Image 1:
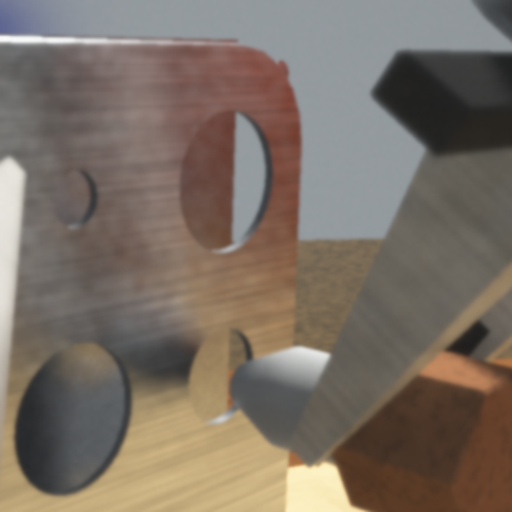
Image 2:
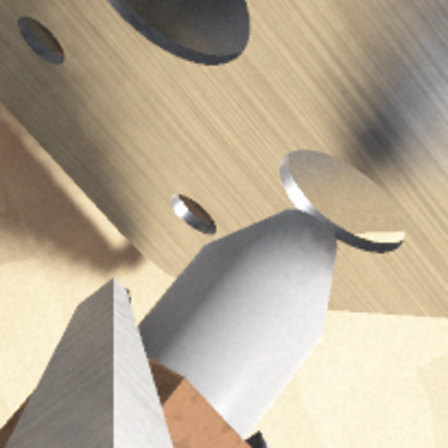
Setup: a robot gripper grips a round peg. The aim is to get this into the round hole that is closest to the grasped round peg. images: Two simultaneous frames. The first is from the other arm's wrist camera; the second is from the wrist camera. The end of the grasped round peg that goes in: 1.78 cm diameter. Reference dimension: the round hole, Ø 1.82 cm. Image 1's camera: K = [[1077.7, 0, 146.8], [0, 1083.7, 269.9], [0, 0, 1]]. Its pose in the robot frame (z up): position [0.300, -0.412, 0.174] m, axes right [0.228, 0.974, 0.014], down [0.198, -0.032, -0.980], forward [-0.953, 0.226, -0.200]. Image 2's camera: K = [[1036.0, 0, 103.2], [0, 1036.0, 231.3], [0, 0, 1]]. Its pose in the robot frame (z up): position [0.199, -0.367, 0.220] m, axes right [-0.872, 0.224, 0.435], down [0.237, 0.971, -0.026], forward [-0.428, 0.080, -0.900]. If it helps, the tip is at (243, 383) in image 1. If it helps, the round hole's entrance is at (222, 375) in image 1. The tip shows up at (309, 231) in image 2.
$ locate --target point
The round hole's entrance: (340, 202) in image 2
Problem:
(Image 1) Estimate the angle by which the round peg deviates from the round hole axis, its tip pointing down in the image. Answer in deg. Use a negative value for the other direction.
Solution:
0
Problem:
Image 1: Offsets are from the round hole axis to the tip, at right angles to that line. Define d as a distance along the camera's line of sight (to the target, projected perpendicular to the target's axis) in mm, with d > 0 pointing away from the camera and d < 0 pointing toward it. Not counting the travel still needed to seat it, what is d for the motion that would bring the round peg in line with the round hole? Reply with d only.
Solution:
0.9
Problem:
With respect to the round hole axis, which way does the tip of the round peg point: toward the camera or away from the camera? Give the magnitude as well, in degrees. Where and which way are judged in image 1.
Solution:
0°
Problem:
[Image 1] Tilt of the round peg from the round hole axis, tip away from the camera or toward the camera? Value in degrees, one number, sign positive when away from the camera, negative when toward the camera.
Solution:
0
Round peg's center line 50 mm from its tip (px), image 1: (499, 459)
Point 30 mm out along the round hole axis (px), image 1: (357, 415)
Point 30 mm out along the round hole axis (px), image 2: (197, 382)
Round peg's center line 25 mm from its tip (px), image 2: (188, 383)
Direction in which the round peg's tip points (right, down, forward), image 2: [0.63, -0.71, 0.32]
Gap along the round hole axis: 6.0 mm
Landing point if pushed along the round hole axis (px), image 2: (336, 197)
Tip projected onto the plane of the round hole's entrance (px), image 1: (219, 376)
